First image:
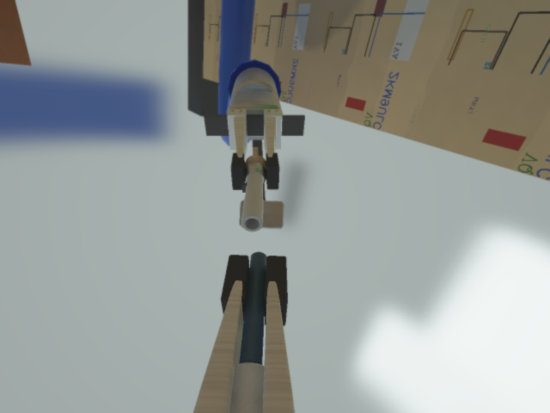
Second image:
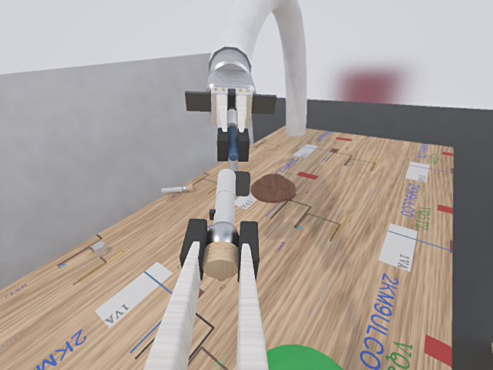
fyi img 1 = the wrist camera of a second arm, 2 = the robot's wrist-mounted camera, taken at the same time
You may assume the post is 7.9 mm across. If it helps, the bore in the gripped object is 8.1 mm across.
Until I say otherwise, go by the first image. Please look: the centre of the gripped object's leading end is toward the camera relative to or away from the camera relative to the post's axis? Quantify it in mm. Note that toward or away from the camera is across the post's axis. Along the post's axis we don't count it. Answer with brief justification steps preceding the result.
The first image: leading end at [252, 224], post at [259, 255]
The second image: leading end at [226, 175], post at [233, 157]
Let g be the gap along the axis, d the offset away from the first image's camera, and s the offset to the right in the first image
s ≈ -5.0 mm
In the first image it looks 16.8 mm out along the axis: 0.74 g - 0.67 d - 0.02 s = 16.8
In the second image it looks 12.0 mm out along the axis: 0.54 g - 0.84 d - 0.02 s = 12.0
Solving: g = 23.3 mm, d = 0.8 mm
=> away, 0.8 mm
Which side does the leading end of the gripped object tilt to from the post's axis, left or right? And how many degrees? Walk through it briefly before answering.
Leading end at [252, 224]
50 mm back along its center line: [255, 178]
If it were straight, that would be at [257, 177]
The difference has a component of 2.6 px left
At about 1.41 px/mm, that's 2.6 / 1.41 = 1.8 mm
Its tail end leans asin(1.8 / 50) = 2° that way, so its leading end points right
=> right, 2 degrees
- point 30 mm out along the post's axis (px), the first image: [261, 215]
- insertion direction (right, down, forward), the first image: [-0.01, 0.61, -0.79]
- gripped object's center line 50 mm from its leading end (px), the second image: [223, 231]
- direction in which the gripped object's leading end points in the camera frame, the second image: [-0.03, -0.62, 0.78]
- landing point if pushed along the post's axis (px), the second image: [226, 157]
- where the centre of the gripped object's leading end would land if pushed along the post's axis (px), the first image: [248, 255]
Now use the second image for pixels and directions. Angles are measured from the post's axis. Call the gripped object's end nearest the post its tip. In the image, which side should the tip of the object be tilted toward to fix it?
Left
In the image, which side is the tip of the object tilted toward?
Right
